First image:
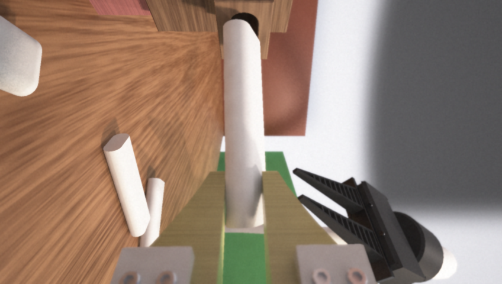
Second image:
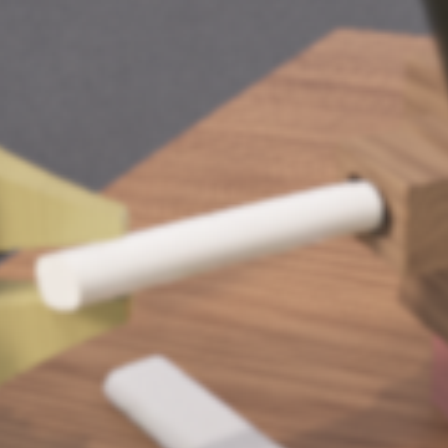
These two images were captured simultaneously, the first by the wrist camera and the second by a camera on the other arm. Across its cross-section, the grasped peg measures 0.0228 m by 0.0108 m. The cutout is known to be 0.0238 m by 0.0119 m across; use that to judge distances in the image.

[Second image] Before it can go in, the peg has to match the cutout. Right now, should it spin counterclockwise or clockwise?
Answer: clockwise

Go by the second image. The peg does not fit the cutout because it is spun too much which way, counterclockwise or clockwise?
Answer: counterclockwise

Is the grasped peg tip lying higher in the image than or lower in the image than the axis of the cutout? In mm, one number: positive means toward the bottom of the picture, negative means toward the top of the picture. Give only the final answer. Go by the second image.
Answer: -0.4

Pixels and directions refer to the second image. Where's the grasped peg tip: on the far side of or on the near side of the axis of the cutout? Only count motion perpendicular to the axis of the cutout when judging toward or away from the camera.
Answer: far side

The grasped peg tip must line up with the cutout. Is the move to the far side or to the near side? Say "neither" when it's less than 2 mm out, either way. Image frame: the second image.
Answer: near side

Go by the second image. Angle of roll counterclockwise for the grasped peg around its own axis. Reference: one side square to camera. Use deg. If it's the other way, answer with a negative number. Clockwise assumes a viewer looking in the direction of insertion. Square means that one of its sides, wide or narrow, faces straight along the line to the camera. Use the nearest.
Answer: -5

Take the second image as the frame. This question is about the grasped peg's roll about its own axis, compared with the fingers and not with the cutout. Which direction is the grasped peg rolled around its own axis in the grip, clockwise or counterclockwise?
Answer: counterclockwise

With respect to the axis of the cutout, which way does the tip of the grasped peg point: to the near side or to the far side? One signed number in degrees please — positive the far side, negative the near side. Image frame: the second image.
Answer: 8

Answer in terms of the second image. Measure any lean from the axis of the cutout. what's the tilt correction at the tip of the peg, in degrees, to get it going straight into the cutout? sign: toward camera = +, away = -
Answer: +8°
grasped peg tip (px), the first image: (242, 36)
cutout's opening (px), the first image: (244, 34)
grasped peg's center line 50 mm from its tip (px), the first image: (245, 153)
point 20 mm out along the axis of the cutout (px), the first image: (244, 74)
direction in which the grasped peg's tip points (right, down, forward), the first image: [-0.03, -0.98, 0.19]
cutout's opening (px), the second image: (367, 206)
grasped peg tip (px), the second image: (352, 207)
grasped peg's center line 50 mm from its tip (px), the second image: (166, 253)
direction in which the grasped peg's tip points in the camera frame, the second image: [0.82, -0.27, 0.51]
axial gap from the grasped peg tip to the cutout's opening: 2.8 mm
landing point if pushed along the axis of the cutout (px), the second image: (363, 205)
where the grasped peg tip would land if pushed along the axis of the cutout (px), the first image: (242, 30)

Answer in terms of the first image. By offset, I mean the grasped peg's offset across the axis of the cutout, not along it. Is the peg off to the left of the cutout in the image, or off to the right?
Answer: It's off to the left.

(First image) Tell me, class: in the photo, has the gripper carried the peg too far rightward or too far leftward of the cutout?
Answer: It has carried it too far leftward.
